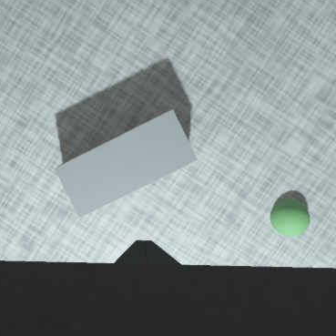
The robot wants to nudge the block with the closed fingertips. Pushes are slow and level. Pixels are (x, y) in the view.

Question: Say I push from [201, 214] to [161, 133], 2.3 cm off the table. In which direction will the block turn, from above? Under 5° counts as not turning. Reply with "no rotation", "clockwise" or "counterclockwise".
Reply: counterclockwise
